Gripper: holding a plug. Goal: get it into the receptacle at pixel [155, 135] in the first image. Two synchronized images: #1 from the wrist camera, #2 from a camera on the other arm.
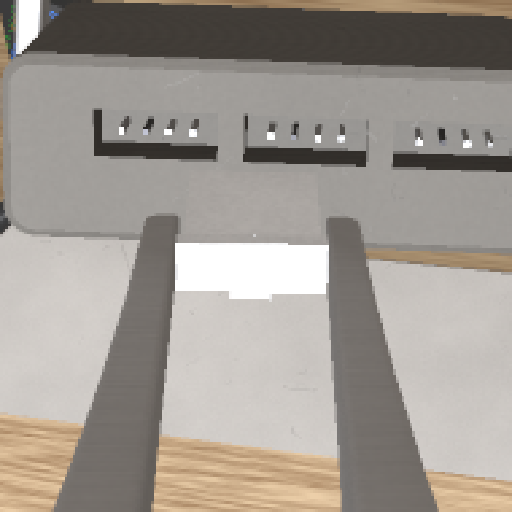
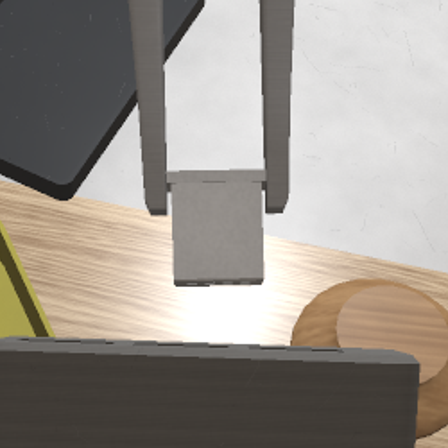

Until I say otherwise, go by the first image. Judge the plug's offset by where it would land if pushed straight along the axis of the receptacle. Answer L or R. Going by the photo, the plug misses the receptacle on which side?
R
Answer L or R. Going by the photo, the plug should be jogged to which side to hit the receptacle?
L
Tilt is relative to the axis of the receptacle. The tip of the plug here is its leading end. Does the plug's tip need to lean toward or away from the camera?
It needs to lean away from the camera.
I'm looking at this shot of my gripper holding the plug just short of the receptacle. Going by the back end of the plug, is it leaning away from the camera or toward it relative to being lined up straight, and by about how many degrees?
Away from the camera, 8°
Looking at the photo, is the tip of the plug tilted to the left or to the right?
To the left.
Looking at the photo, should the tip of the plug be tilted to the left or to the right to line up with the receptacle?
To the right.
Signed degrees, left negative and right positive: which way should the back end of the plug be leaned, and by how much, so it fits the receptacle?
-6°
